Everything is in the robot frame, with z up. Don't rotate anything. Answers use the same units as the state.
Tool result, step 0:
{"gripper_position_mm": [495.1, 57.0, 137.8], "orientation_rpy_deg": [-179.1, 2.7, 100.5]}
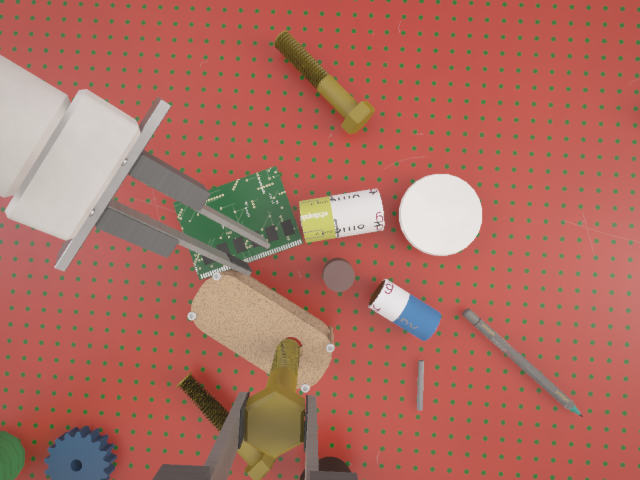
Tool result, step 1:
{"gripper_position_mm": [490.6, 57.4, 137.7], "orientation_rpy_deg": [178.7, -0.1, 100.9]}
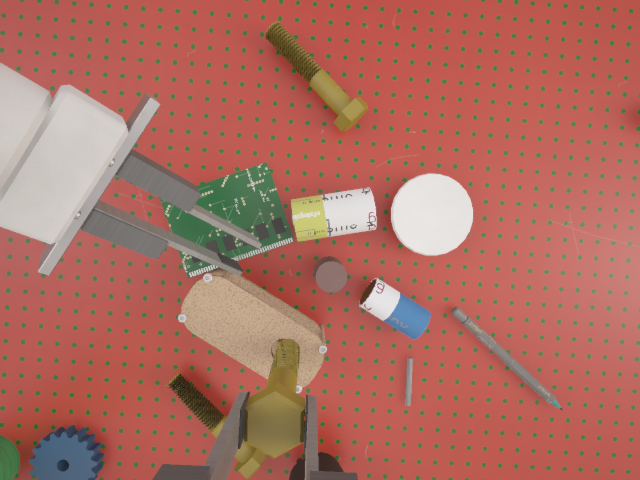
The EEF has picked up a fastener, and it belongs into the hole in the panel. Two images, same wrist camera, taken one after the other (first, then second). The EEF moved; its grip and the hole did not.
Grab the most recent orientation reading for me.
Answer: [178.7, -0.1, 100.9]

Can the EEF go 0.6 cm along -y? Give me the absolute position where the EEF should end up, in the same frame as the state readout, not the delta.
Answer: [490.6, 51.4, 137.7]
